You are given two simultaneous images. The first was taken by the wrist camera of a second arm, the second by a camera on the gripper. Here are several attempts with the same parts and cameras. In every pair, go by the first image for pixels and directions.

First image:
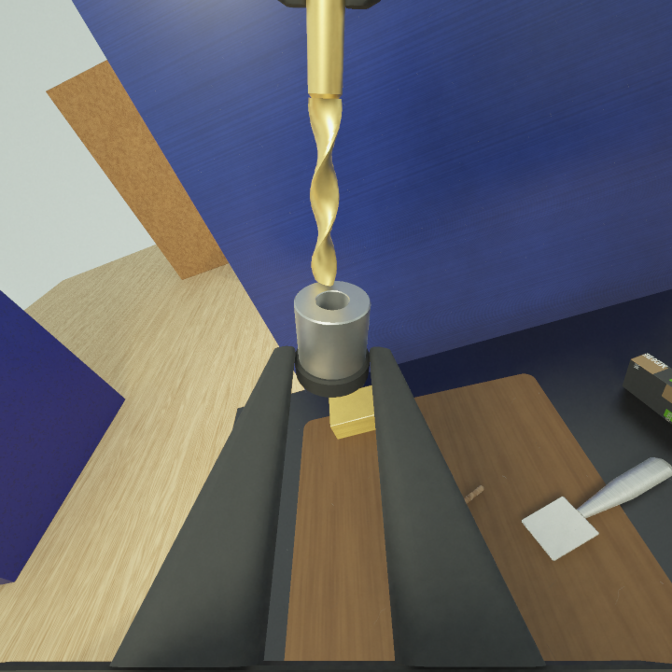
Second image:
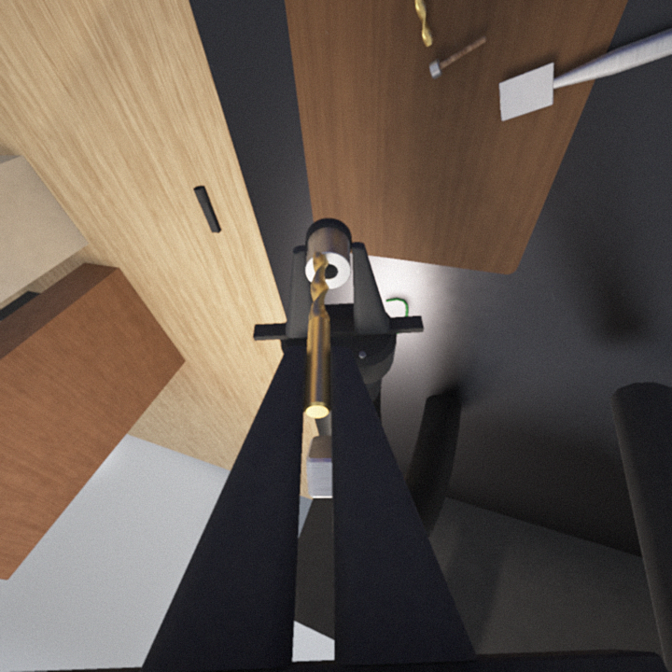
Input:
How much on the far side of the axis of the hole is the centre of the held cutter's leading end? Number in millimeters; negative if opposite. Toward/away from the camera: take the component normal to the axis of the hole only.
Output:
+9.6
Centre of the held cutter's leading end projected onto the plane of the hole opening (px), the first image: (323, 282)

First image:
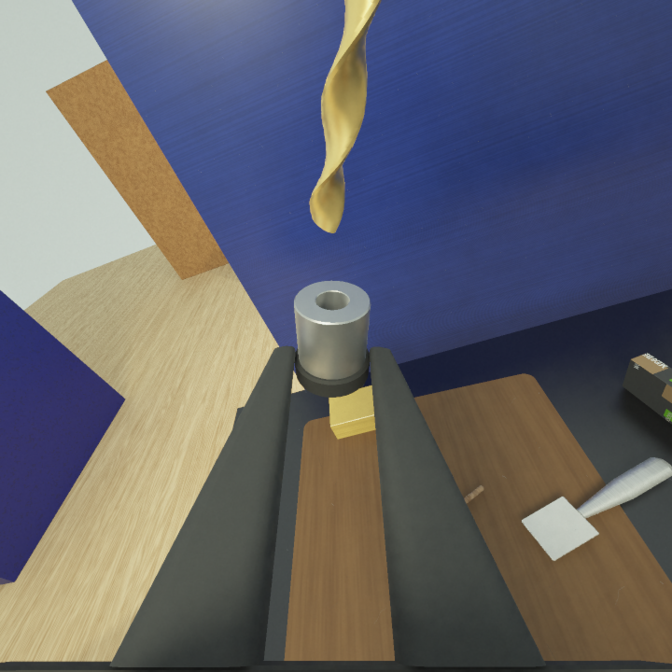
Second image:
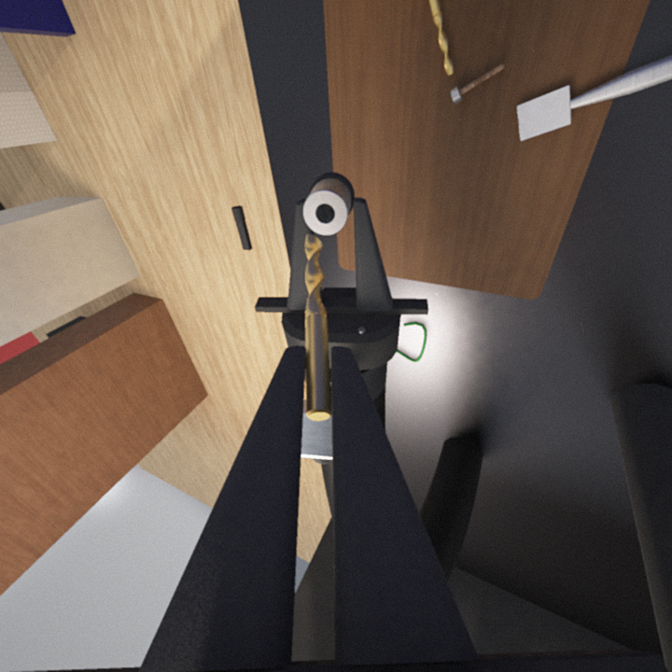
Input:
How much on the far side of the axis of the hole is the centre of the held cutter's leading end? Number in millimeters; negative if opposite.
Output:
-3.3
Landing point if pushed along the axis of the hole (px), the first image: (325, 306)
